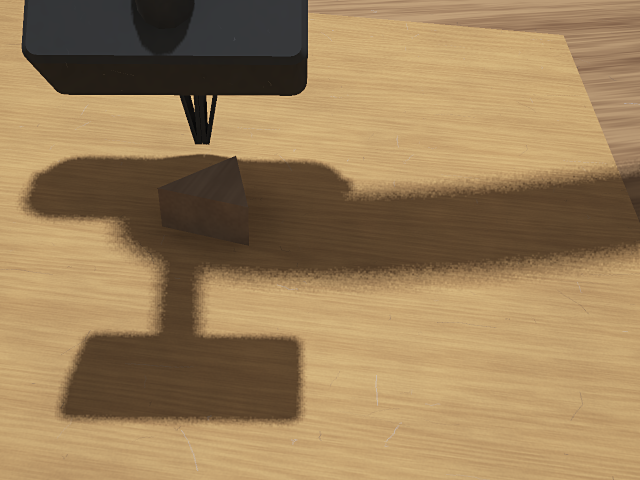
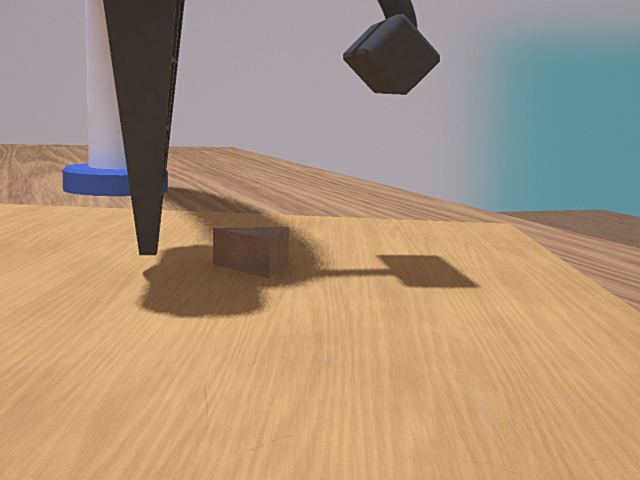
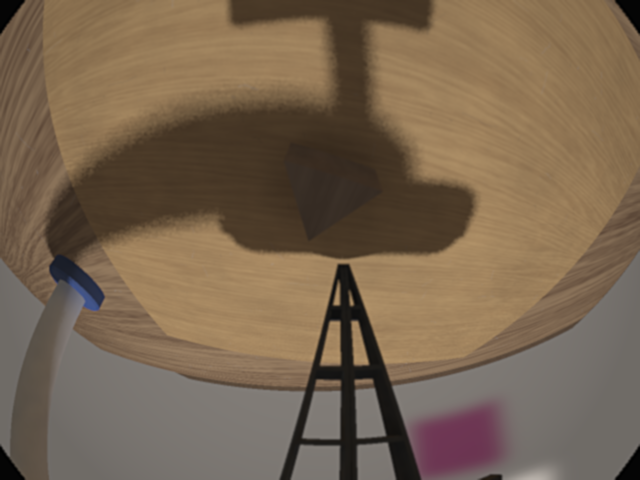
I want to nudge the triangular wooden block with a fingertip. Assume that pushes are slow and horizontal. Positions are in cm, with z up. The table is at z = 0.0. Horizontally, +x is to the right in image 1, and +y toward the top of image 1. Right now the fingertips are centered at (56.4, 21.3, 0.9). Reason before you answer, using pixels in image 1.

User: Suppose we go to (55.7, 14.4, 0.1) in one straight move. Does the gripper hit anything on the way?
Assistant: Path of the gripper's tip: (203, 140) to (161, 245)
Height above the table: 0.9 cm to 0.1 cm
After 4.0 cm, a finger hits the triangular wooden block at (191, 174).
Answer: Yes.
